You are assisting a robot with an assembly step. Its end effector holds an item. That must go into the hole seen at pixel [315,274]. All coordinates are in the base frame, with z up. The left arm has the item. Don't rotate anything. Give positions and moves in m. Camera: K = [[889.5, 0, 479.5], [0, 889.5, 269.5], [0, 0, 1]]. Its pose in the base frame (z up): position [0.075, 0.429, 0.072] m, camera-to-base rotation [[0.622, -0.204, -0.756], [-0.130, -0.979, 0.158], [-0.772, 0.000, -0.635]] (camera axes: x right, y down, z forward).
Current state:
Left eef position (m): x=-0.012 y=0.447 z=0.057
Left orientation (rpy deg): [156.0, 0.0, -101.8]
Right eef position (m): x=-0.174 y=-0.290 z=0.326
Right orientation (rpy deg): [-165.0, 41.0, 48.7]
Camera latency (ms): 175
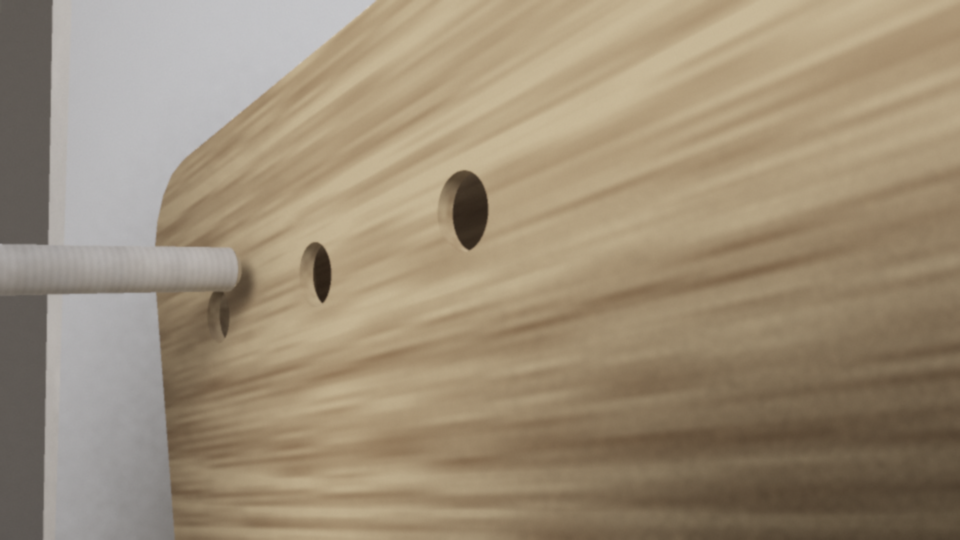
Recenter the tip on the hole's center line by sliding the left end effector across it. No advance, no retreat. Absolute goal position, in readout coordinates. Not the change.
x=0.001 y=0.444 z=0.057

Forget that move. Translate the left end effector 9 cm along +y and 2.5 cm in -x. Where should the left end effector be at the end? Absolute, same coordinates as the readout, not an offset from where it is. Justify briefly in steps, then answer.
Now at x=-0.012 y=0.447 z=0.057
Move by x=-0.025 y=0.090 z=0.000
x: -0.012 - 0.025 = -0.037
y: 0.447 + 0.090 = 0.537
z: 0.057 + 0.000 = 0.057
=> x=-0.037 y=0.537 z=0.057
